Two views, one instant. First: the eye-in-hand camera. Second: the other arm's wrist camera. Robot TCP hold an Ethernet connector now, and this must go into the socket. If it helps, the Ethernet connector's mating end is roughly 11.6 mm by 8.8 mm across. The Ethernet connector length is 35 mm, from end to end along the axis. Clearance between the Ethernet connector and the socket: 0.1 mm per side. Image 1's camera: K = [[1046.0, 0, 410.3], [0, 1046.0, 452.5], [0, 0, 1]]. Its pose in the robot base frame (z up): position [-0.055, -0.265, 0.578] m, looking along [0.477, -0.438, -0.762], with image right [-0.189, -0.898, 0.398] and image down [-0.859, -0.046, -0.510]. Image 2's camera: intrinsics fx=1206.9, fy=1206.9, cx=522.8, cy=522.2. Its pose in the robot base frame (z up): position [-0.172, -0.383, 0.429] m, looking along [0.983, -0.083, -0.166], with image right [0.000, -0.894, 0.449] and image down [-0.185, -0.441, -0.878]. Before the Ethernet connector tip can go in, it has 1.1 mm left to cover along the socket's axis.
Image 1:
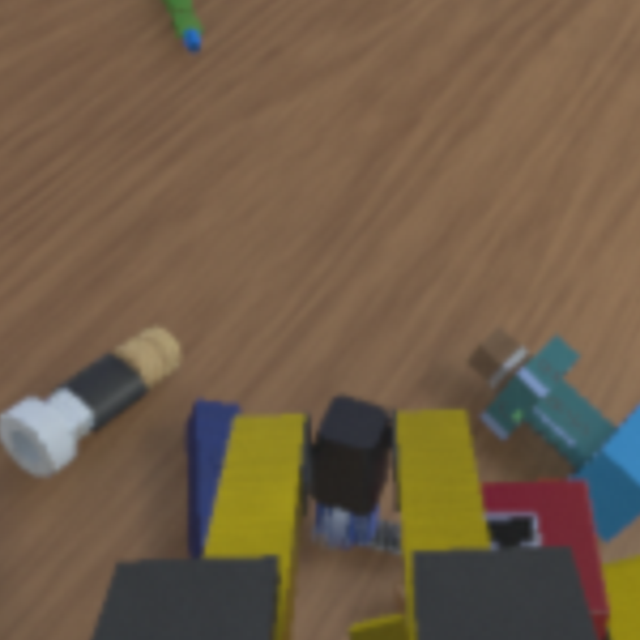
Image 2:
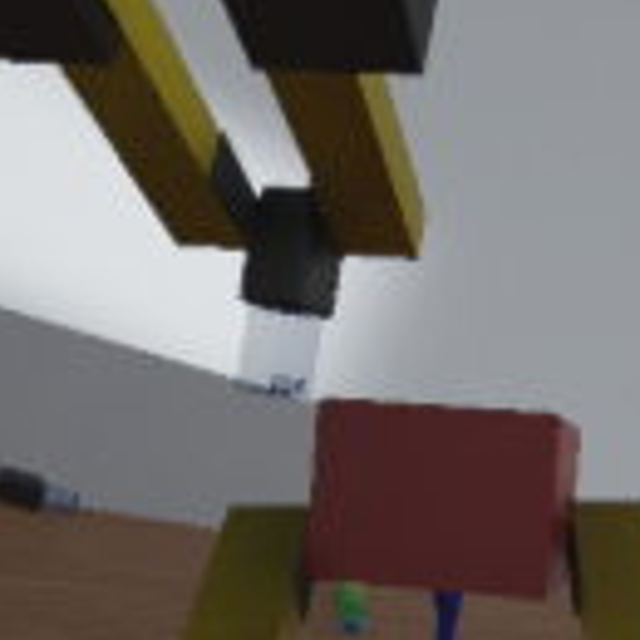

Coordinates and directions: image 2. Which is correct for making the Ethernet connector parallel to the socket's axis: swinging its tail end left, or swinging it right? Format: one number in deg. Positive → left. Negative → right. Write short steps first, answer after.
Tip at x=272, y=395
30 mm back along its center line: x=298, y=225
If it were straight, that would be at x=285, y=224
The difference has a component of 13.6 px right
At about 5.83 px/mm, that's 13.6 / 5.83 = 2.3 mm
Its tail end leans asin(2.3 / 30) = 4° that way, so its tip points left
Final answer: 4

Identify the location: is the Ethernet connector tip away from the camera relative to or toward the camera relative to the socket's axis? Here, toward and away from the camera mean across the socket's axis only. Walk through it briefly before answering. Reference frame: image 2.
Image 2: tip at x=272, y=395, socket at x=462, y=414
Image 1: tip at x=347, y=528, socket at x=507, y=530
Let g be the gap along the axis, d the offset away from image 2's camera, and s the offset to the right in image 2
s ≈ -32.7 mm
In image 2 it looks 0.6 mm out along the axis: 1.0 g - 0.06 d = 0.6
In image 1 it looks -4.1 mm out along the axis: 0.57 g + 0.73 d + 0.38 s = -4.1
Solving: g = 1.2 mm, d = 10.4 mm
Final answer: Away

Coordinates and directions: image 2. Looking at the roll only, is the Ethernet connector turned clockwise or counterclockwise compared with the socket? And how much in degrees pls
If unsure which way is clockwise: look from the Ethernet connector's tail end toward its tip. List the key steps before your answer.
Across its tip, its midline runs from x=247, y=391 to x=298, y=398
Matched to the socket, that would run from x=241, y=390 to x=304, y=400
So it's rolled about 20° clockwise
Final answer: Clockwise, 20°

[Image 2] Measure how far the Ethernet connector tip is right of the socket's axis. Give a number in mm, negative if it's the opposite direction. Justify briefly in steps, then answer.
Tip at x=272, y=395, socket at x=462, y=414
Gap along the axis ≈ 1.1 mm
Pushed straight in, it lands at x=272, y=401
Its miss has a component of 190.5 px left
Scale that way ≈ 5.83 px/mm
Offset = 190.5 / 5.83 = 32.7 mm
Final answer: -32.7
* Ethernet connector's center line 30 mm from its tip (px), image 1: x=352, y=439
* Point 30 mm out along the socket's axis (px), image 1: x=518, y=442
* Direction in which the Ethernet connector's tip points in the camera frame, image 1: [-0.08, 0.62, 0.78]
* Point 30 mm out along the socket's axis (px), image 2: x=476, y=238
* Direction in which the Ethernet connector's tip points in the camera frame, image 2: [-0.16, 0.99, 0.03]
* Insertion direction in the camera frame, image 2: [-0.08, 1.00, 0.02]
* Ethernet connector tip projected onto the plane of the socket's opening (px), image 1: x=347, y=531
